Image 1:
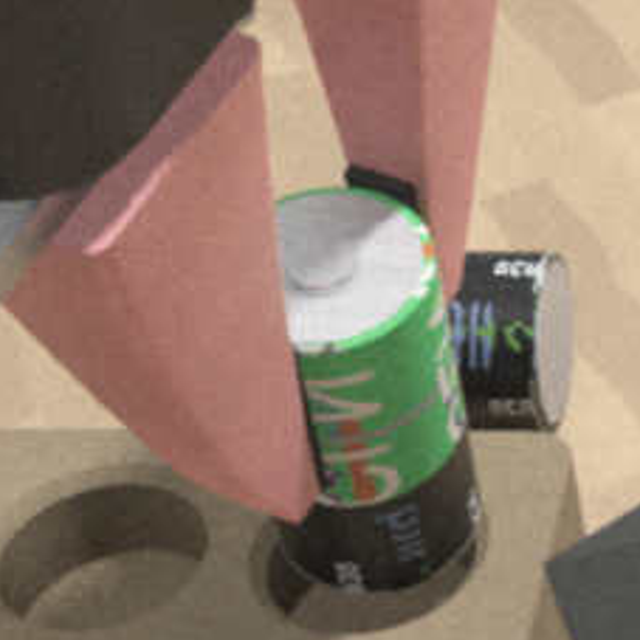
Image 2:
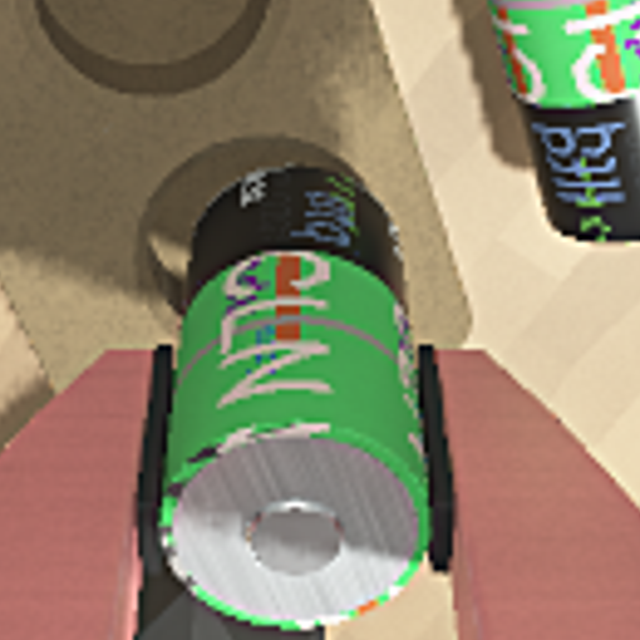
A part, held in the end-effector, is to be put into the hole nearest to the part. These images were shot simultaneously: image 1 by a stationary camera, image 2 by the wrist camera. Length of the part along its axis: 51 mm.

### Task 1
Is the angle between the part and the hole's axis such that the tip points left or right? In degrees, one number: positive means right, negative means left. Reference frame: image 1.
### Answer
0.0
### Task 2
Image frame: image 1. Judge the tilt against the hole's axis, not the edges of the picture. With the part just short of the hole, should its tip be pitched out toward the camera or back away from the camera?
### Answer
Out toward the camera
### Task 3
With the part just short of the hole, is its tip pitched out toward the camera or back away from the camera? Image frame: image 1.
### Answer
Back away from the camera
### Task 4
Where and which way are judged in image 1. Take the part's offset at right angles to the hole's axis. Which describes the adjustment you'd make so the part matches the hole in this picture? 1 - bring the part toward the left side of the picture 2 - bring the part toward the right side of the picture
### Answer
1
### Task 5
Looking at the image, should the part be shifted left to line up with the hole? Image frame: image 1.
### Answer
Yes
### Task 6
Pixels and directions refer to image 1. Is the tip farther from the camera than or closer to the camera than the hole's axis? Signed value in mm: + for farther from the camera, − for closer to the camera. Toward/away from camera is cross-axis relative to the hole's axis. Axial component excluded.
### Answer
+3.2
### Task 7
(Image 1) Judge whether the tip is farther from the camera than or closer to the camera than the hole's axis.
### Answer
farther
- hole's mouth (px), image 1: (369, 547)
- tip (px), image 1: (380, 514)
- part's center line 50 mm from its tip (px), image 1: (323, 266)
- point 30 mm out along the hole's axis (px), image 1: (327, 375)
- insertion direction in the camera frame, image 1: [0.03, 0.78, 0.63]
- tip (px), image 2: (295, 258)
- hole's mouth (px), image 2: (260, 254)
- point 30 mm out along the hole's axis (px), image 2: (294, 370)
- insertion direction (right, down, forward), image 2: [-0.14, -0.46, 0.87]
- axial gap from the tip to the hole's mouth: 2.3 mm
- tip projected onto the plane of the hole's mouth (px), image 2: (292, 250)
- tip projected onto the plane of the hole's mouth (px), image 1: (383, 526)
